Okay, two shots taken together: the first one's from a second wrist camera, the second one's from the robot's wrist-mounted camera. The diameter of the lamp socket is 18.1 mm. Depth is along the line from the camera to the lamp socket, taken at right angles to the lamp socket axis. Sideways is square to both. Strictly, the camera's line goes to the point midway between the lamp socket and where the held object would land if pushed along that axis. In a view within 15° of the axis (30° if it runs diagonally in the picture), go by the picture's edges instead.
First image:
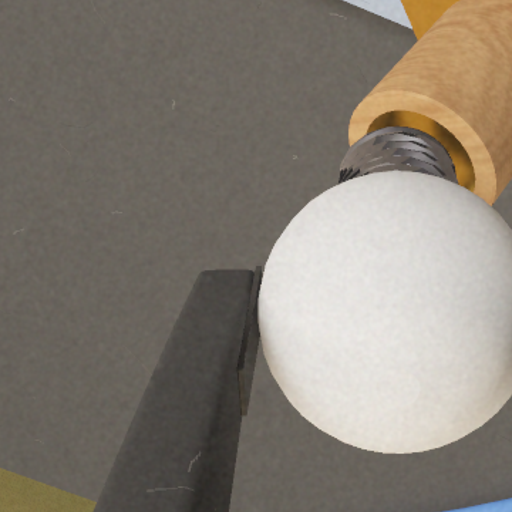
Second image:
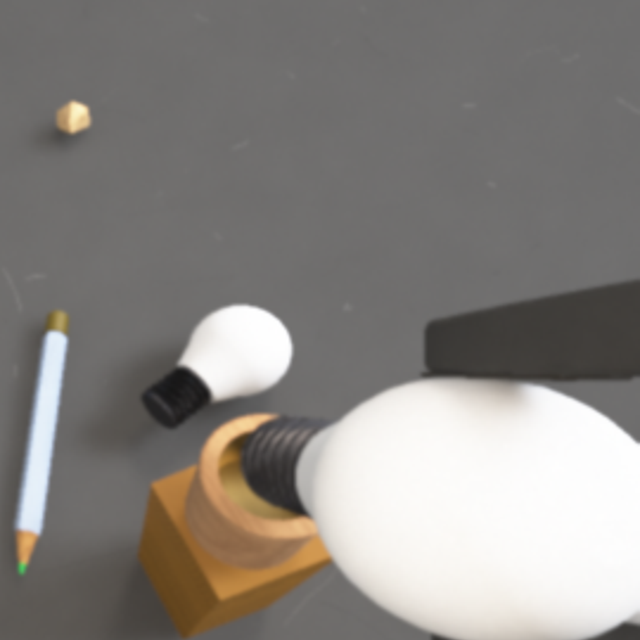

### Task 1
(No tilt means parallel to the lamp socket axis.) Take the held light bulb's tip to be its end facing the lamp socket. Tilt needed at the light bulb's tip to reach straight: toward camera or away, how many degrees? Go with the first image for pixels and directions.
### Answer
Toward, 29.7°
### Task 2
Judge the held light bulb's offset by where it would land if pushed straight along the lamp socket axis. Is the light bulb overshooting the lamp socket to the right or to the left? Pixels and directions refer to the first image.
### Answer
left
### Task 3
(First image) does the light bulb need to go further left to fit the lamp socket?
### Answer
no
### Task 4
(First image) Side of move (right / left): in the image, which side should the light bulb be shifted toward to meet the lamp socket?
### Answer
Right
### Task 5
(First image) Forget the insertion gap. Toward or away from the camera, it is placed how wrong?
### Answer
Too much toward the camera
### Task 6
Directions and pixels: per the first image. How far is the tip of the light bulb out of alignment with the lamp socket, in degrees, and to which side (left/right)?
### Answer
15.3 degrees, left
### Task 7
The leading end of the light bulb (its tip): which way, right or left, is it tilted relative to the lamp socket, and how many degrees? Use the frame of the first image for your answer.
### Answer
Left, 15.3°
